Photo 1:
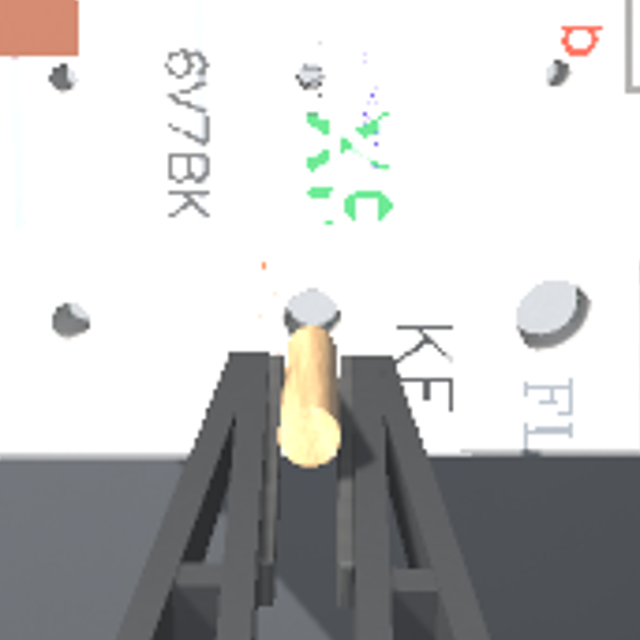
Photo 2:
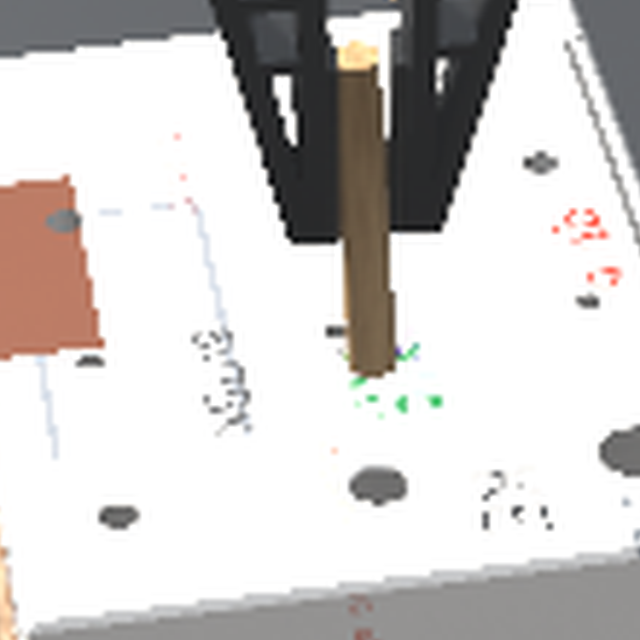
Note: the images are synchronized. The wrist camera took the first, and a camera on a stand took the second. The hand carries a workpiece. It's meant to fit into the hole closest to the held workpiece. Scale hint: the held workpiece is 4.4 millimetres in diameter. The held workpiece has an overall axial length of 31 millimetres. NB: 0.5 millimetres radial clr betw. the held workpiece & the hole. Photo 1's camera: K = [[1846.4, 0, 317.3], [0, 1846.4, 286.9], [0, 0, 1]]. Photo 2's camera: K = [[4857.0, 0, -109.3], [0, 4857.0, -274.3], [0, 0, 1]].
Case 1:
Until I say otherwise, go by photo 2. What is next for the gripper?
It's lined up and straight, so slide it straight in.
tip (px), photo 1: [311, 350]
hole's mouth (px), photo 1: [312, 320]
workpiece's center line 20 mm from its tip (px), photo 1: [310, 400]
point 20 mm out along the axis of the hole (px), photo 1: [311, 361]
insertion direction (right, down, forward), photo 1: [0.00, -0.16, 0.99]
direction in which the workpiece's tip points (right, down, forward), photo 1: [0.00, -0.16, 0.99]
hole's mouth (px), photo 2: [380, 483]
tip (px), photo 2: [372, 363]
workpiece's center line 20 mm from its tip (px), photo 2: [361, 170]
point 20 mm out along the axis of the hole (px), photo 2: [368, 295]
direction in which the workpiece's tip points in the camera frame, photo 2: [0.10, 0.87, 0.48]
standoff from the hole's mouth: 13.2 mm
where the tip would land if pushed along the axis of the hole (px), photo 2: [380, 486]
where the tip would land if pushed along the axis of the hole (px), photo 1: [312, 323]

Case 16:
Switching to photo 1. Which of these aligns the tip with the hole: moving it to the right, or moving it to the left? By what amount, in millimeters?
0.0 mm
